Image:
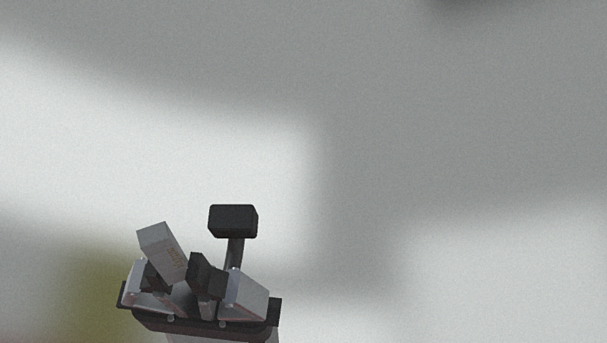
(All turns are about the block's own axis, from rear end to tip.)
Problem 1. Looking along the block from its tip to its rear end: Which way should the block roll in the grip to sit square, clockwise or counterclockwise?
clockwise
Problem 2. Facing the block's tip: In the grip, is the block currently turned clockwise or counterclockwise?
counterclockwise
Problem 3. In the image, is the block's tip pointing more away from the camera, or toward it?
toward
